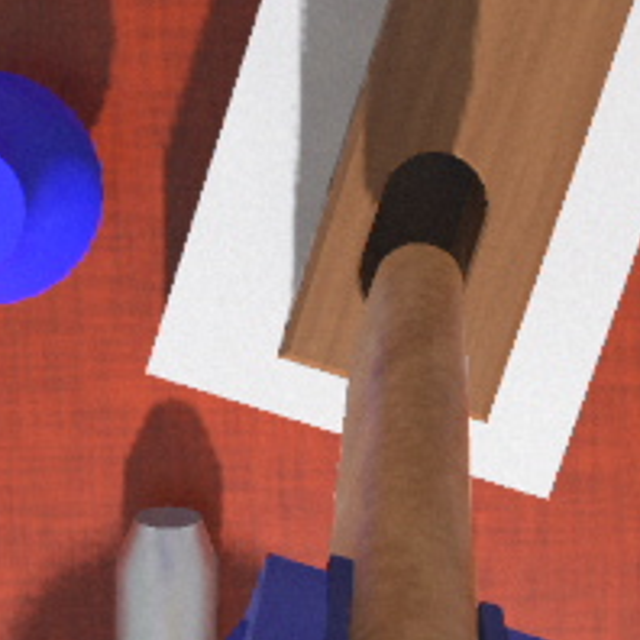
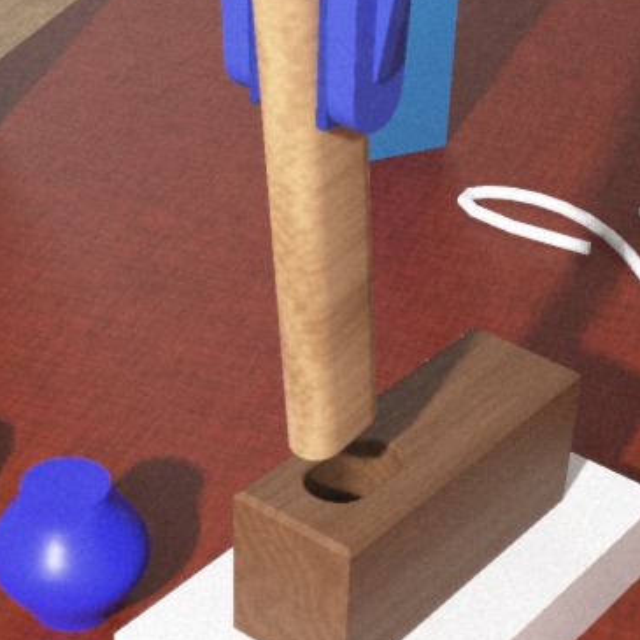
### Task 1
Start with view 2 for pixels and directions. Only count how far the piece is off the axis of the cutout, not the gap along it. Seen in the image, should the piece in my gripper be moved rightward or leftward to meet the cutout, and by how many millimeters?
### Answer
Rightward, 4.0 mm
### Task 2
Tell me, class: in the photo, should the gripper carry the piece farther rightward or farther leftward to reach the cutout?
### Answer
It should carry it farther rightward.
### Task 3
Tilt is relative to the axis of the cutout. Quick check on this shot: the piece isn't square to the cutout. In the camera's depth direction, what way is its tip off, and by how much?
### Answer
Away from the camera, 8°
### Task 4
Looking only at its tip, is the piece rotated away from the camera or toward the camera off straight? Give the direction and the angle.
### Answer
Away from the camera, 8°
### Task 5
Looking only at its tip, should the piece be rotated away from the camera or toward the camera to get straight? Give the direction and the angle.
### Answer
Toward the camera, 8°
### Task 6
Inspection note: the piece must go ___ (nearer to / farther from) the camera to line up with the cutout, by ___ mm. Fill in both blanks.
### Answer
Farther from, 5.5 mm
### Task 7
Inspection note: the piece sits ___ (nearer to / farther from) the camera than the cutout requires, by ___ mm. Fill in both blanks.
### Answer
Nearer to, 5.5 mm
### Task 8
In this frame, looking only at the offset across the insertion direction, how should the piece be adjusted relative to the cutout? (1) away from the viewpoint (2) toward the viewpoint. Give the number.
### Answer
1
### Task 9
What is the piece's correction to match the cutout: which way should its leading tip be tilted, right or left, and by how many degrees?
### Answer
Left, 4 degrees
